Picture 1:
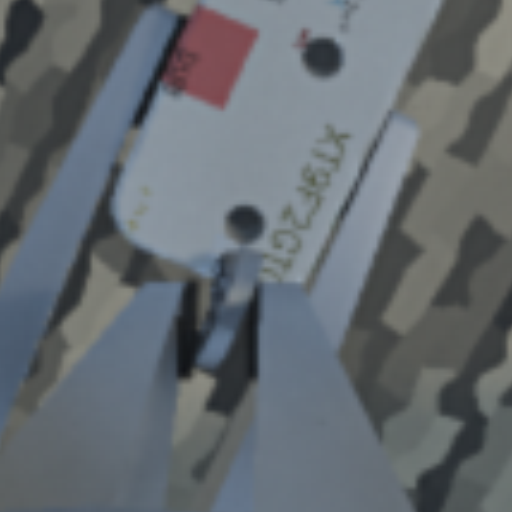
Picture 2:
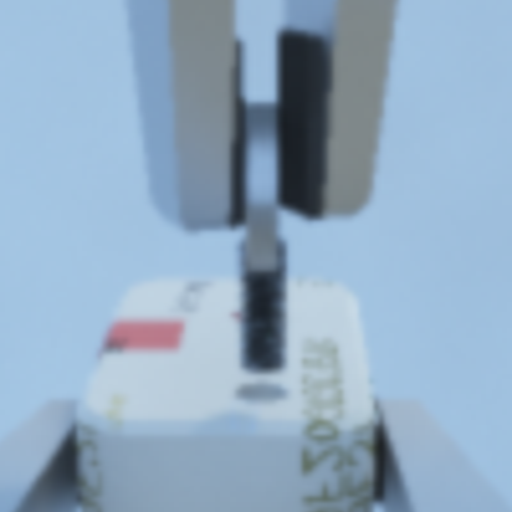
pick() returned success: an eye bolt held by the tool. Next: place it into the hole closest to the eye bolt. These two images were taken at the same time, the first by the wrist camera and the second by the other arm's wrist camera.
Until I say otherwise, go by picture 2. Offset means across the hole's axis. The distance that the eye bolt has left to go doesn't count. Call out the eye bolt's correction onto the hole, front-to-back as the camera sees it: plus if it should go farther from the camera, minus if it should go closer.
+5.4 mm

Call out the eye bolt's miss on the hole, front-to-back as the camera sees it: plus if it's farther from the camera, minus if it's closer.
-5.4 mm

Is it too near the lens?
Yes
